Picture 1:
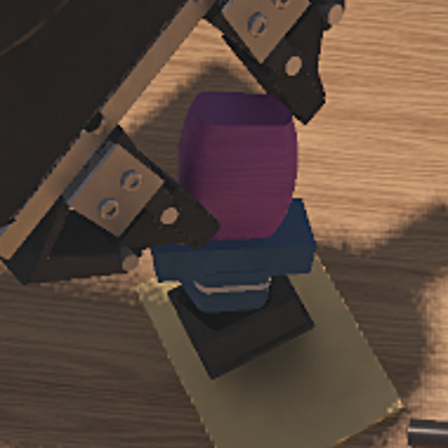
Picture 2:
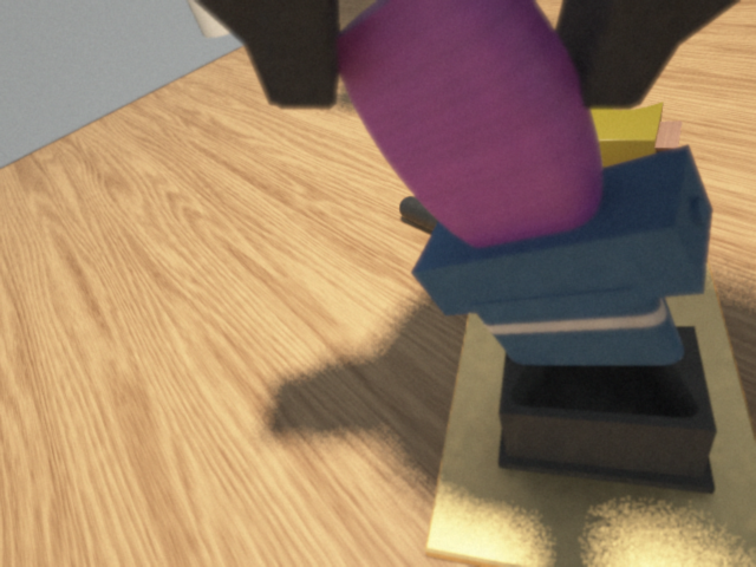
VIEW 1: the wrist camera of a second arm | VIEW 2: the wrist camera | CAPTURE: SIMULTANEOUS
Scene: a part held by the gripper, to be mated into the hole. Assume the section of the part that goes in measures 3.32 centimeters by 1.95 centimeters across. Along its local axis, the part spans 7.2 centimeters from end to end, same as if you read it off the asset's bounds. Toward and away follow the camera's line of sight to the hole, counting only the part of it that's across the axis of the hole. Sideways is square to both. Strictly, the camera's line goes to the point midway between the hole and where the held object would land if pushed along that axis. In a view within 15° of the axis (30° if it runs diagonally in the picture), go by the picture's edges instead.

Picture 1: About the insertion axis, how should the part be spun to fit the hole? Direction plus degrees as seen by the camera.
CCW 13°

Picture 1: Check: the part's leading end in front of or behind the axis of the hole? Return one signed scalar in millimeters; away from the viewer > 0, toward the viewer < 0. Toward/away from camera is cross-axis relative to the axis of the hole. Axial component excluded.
-3.1

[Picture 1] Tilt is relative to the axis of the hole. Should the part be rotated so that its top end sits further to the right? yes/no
no

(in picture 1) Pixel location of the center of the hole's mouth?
(231, 294)

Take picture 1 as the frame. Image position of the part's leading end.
(227, 287)

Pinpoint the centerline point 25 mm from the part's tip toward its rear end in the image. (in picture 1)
(231, 236)

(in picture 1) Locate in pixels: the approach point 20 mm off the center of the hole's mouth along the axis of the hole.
(213, 264)

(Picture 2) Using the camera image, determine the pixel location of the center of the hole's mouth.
(597, 369)

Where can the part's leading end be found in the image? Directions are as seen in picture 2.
(597, 327)

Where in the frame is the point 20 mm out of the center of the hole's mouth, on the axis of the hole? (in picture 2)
(599, 304)

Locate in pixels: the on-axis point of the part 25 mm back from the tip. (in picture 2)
(544, 239)

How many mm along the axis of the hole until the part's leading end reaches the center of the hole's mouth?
9.9 mm

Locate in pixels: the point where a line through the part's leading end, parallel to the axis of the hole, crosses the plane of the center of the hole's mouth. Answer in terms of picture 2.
(596, 357)

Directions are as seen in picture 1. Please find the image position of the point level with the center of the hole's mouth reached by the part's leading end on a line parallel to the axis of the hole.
(235, 301)

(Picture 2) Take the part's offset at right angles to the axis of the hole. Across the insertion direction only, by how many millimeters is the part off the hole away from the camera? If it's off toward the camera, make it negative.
+3.1 mm
